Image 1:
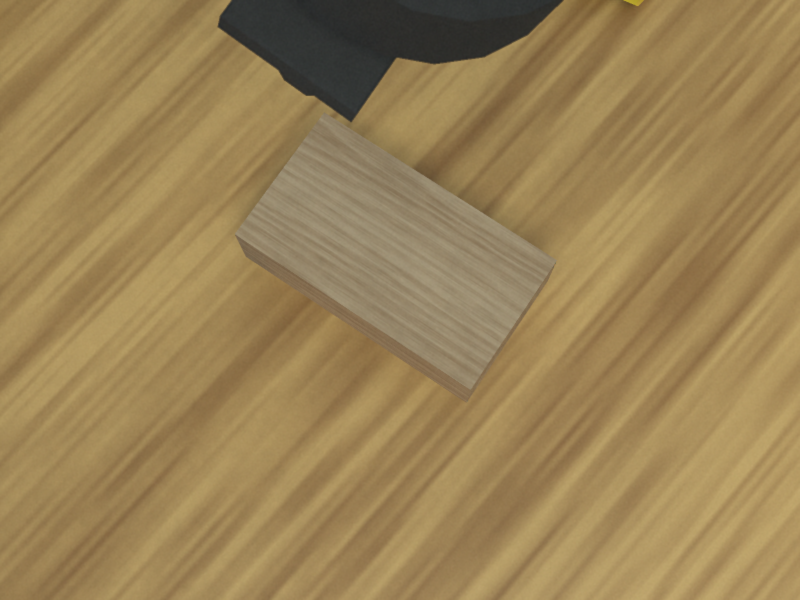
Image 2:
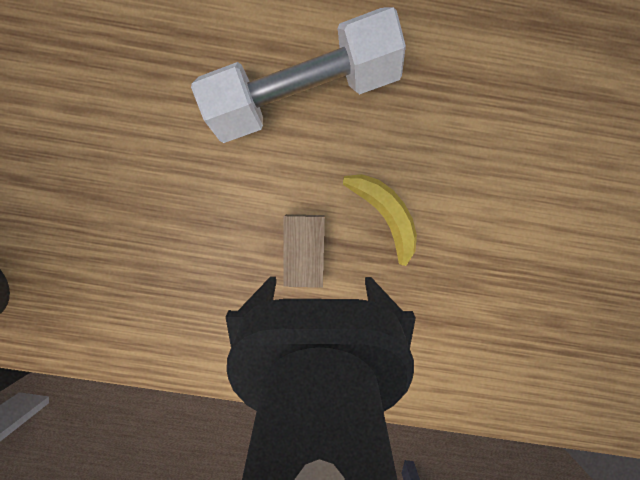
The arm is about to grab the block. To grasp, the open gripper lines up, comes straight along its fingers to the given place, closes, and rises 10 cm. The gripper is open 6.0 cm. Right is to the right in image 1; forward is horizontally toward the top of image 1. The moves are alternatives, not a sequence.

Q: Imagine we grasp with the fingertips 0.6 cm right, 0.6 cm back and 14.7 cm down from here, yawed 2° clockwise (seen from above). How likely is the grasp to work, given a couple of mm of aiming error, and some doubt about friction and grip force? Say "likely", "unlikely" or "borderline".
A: unlikely

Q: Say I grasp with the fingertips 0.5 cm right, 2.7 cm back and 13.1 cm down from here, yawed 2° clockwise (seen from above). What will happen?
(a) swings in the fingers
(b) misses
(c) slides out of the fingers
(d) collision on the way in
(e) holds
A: e

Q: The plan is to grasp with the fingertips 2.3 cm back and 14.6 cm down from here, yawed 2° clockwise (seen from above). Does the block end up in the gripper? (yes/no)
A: yes

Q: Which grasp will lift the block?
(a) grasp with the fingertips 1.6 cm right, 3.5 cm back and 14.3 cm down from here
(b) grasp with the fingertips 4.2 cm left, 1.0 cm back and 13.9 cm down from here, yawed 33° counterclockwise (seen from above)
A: (a)

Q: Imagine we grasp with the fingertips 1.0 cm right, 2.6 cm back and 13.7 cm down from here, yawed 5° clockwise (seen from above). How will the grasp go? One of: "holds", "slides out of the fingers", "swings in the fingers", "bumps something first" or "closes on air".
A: holds

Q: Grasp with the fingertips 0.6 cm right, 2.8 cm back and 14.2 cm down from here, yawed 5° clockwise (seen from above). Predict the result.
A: It's held firmly, and lifts cleanly.

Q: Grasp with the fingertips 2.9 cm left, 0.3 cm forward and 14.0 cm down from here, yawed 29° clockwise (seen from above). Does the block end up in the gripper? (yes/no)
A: no

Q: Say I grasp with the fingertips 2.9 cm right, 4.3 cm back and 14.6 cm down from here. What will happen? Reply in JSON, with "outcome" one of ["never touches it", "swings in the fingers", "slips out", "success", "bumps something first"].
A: {"outcome": "success"}

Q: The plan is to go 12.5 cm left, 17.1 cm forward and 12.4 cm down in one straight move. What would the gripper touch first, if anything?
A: The dumbbell
